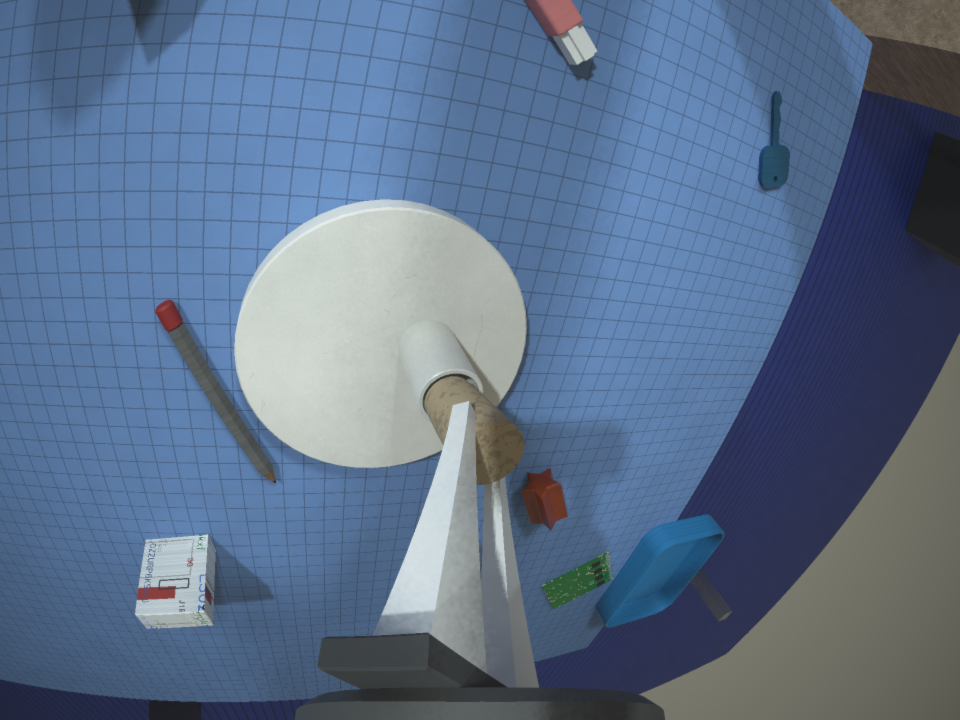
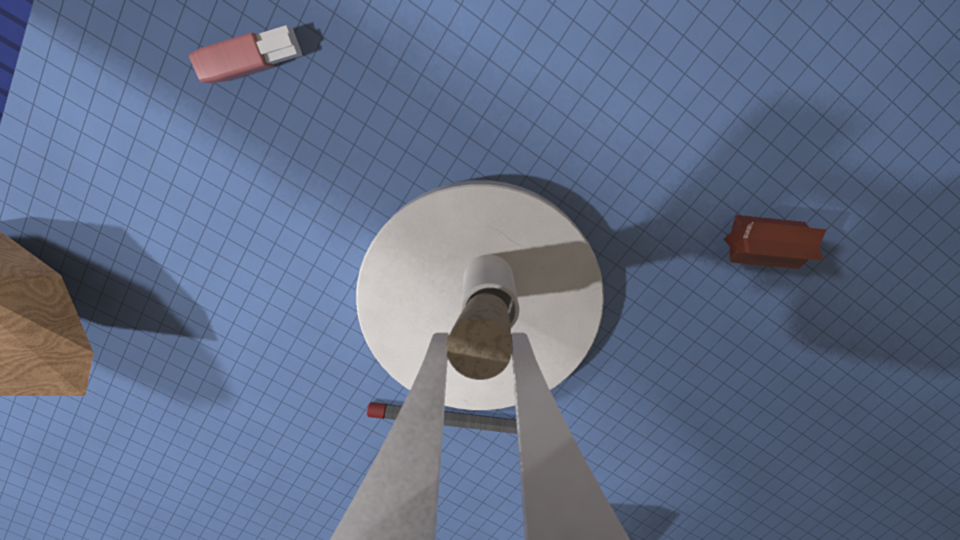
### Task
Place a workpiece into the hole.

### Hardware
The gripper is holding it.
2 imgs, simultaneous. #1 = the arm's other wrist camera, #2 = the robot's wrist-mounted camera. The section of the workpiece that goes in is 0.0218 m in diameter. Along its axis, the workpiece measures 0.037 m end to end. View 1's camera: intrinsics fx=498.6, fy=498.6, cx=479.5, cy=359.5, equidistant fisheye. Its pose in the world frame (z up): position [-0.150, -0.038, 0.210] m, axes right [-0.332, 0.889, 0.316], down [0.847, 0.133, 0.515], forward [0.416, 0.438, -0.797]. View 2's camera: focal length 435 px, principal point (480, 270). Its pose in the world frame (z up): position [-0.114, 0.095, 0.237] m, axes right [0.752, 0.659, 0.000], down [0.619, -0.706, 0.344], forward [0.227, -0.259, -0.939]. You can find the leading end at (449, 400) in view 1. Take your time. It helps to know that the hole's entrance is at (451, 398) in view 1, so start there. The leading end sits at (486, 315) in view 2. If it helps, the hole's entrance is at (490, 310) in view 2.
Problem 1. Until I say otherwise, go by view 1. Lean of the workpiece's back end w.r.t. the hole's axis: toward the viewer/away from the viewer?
toward
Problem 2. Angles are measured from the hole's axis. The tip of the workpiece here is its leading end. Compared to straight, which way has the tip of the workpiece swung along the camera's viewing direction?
Away from the camera
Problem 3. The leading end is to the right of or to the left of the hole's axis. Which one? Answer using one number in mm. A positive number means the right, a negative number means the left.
-0.9
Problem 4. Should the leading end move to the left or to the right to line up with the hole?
right
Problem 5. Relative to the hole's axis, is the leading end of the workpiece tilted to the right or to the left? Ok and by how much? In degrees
left, 7°
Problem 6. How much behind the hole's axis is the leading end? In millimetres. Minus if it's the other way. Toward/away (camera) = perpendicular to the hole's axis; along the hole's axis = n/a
-1.7
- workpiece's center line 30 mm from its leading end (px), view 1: (482, 442)
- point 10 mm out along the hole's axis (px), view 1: (458, 414)
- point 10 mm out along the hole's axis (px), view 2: (490, 321)
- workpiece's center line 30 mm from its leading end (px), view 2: (480, 341)
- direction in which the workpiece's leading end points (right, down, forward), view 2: [0.08, -0.22, 0.97]
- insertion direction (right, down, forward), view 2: [0.00, -0.34, 0.94]
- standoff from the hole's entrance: 2.7 mm
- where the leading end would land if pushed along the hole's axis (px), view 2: (486, 312)
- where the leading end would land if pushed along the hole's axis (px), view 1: (447, 396)
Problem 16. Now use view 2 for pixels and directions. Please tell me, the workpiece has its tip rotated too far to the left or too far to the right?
Too far to the right.
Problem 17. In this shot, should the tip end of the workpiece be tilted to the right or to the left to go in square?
It should be tilted to the left.
